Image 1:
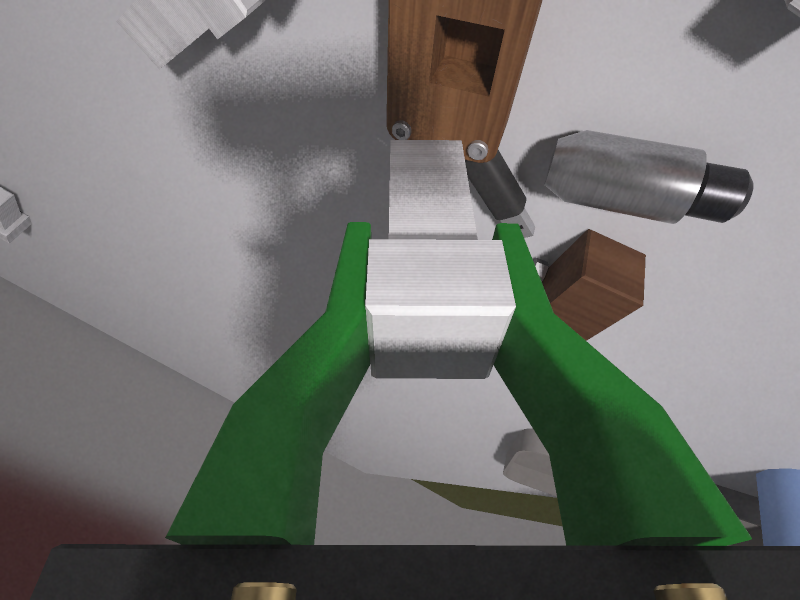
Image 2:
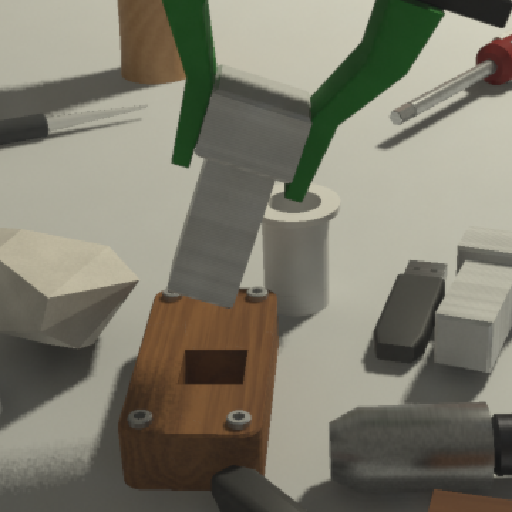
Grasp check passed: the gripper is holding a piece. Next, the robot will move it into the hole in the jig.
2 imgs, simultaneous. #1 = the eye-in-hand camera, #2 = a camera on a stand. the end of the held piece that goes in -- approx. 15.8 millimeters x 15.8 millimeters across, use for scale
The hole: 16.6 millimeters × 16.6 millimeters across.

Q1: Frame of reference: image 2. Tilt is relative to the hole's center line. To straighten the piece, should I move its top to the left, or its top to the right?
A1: Top to the left
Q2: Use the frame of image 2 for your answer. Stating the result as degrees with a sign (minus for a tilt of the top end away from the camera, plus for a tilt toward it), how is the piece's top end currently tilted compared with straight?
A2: -3°
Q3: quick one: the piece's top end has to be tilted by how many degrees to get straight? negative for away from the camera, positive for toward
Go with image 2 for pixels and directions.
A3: +3°
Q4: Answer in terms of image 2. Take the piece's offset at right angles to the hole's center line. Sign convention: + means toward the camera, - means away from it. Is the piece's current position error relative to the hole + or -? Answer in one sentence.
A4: The error is +.
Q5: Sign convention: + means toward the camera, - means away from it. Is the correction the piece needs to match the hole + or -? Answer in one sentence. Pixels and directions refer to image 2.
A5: The correction is -.
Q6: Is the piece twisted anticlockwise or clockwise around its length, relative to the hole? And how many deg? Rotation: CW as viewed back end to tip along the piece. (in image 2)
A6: 3° anticlockwise
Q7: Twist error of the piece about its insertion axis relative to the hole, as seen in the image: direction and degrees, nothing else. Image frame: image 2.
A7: counterclockwise 3°
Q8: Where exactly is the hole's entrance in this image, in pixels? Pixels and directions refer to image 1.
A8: (464, 58)
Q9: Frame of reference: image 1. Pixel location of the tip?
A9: (423, 167)
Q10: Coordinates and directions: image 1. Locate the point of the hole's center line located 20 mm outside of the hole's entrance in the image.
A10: (441, 101)
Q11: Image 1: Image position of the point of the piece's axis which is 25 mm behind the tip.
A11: (428, 242)
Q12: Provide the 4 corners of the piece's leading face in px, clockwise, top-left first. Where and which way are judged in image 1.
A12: (394, 141), (456, 141), (450, 191), (394, 191)
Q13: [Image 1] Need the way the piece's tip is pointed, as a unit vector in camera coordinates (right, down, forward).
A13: [0.00, -0.79, 0.61]
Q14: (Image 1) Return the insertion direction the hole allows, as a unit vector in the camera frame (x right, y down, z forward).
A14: [0.34, -0.79, 0.52]
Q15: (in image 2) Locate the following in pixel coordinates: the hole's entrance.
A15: (213, 366)
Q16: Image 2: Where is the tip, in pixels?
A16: (200, 287)
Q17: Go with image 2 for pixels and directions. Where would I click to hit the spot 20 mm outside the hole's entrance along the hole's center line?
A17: (208, 298)
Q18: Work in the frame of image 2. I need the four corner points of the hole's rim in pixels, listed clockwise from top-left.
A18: (184, 349), (248, 349), (242, 384), (177, 384)
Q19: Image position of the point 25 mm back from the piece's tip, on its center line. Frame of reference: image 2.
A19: (231, 192)
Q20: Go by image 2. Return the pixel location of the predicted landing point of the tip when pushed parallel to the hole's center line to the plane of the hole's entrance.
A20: (208, 391)
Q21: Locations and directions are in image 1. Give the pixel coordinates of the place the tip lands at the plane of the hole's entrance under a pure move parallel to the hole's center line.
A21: (456, 100)
